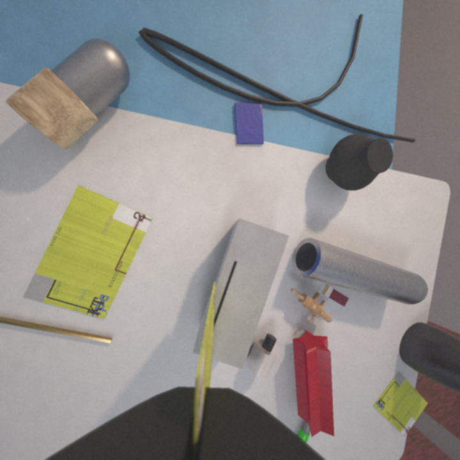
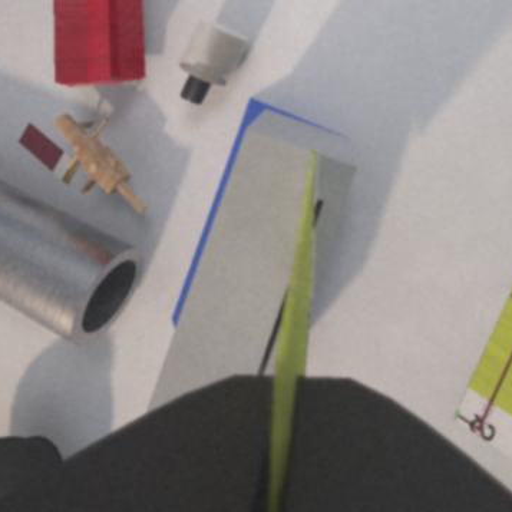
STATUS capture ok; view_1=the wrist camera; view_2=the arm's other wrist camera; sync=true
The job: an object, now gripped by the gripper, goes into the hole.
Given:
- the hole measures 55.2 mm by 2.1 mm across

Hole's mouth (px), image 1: (222, 299)
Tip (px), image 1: (213, 322)
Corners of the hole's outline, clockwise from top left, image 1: (234, 261), (237, 262), (210, 337), (207, 337)
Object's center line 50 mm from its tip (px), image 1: (206, 377)
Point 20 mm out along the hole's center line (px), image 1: (222, 311)
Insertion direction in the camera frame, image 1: [-0.01, -0.01, 1.00]
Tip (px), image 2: (311, 239)
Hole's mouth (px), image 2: (290, 287)
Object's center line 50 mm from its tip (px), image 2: (297, 365)
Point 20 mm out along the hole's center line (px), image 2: (283, 332)
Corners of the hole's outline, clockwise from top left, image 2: (317, 200), (323, 202), (263, 376), (256, 374)
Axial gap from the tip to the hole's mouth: 1 mm
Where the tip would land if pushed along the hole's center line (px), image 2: (311, 237)
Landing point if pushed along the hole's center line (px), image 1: (213, 321)

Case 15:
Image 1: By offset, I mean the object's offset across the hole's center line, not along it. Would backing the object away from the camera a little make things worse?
Yes

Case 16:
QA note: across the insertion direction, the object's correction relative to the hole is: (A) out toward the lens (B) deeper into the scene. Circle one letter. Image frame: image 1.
A

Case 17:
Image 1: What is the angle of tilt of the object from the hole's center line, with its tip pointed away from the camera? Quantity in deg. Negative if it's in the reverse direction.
0

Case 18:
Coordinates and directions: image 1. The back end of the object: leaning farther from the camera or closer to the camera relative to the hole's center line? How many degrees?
0 degrees

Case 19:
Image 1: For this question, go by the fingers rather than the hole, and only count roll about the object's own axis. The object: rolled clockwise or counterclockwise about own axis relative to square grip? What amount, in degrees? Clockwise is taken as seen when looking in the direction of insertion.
0 degrees

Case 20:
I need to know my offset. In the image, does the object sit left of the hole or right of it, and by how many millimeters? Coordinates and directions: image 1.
Left of it, 5 mm

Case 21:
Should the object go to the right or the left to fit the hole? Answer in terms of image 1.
It should go to the right.

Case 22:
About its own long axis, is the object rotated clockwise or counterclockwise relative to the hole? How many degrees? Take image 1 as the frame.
Counterclockwise, 17 degrees

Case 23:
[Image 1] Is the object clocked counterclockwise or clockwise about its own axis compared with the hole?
Counterclockwise

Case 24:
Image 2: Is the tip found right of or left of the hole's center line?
Right

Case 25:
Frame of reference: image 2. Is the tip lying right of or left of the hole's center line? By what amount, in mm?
Right, 4 mm
